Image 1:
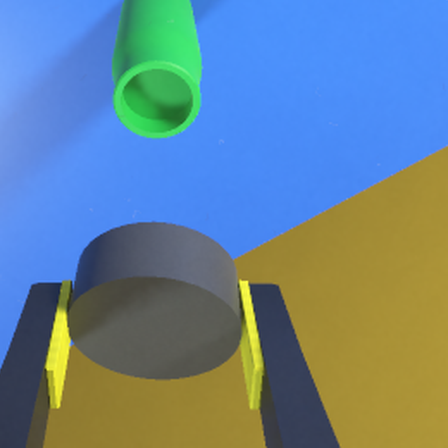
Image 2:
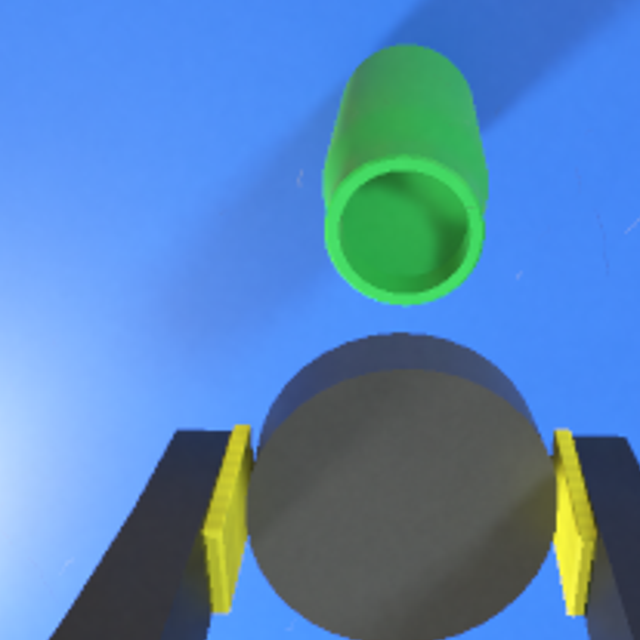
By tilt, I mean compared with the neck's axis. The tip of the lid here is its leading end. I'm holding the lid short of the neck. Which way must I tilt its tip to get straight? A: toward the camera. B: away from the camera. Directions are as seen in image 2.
A

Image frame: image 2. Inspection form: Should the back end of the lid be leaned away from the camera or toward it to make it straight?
The back end should be leaned 9° away from the camera.

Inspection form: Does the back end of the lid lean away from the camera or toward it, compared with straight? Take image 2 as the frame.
The back end leans 9° toward the camera.
